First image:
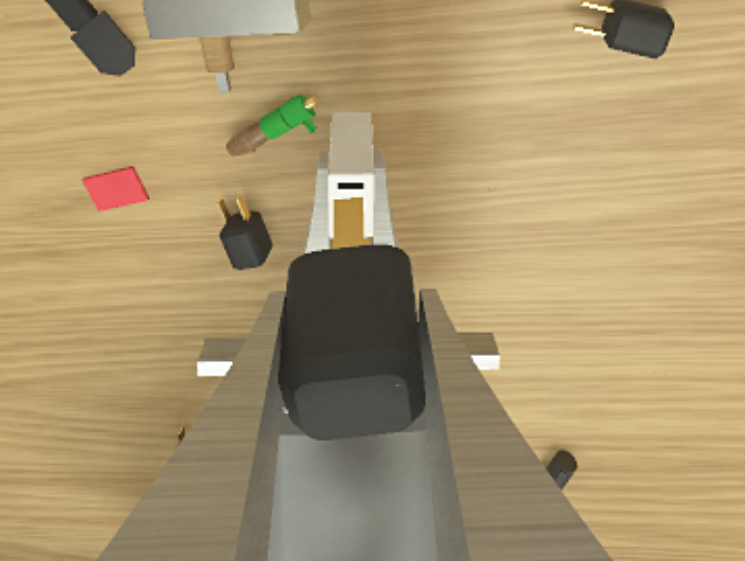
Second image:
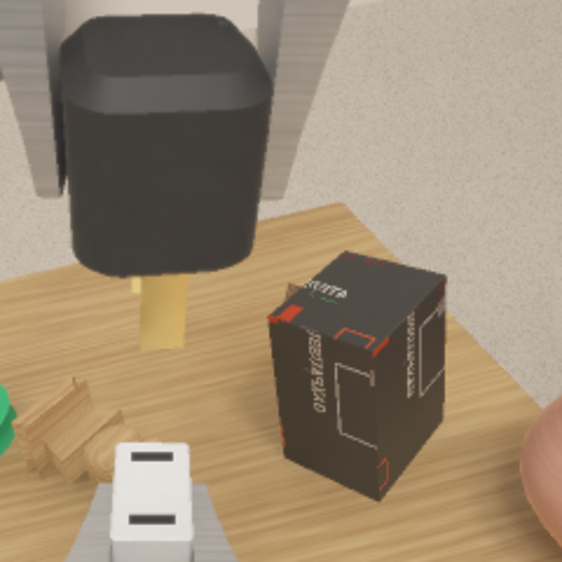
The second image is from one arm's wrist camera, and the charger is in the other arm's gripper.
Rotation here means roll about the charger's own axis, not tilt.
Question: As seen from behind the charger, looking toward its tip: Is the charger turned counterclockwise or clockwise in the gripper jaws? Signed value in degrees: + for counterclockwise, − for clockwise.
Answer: 7
